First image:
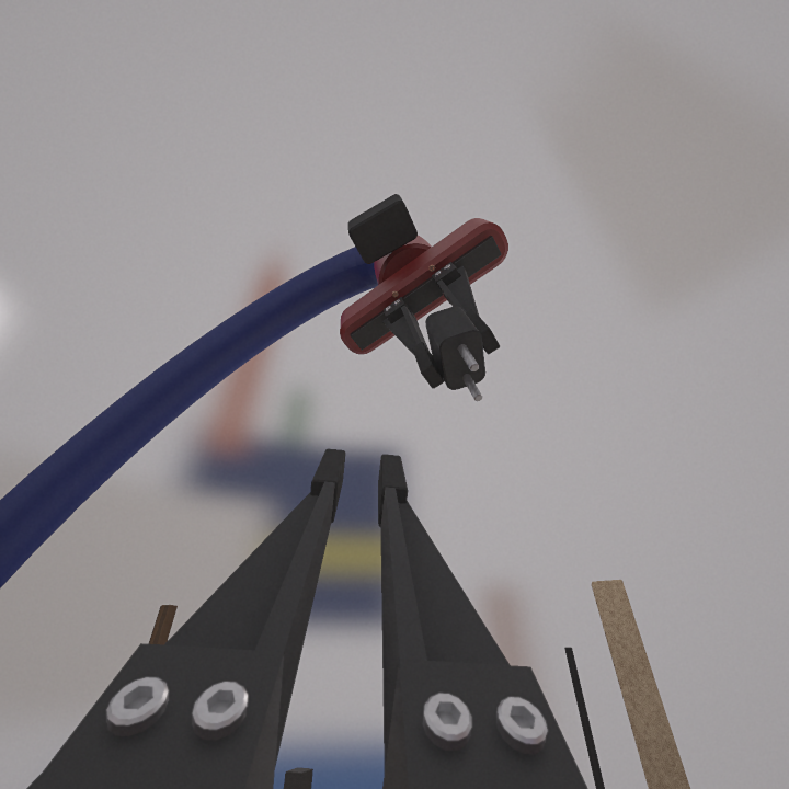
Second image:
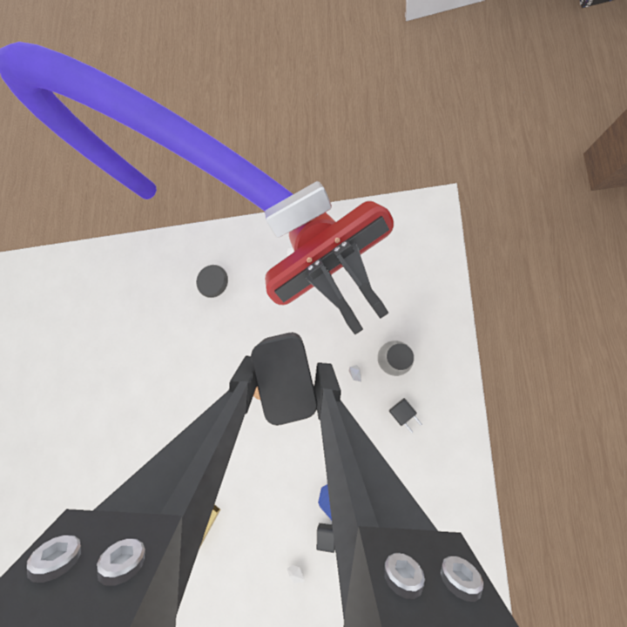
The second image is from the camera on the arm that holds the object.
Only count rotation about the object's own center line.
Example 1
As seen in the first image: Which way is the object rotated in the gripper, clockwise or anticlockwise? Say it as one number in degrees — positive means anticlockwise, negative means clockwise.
-19
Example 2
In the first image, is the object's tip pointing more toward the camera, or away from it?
toward
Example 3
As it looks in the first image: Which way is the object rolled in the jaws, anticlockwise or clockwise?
clockwise
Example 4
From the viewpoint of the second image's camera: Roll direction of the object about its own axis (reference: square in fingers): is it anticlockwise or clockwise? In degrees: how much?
19 degrees anticlockwise
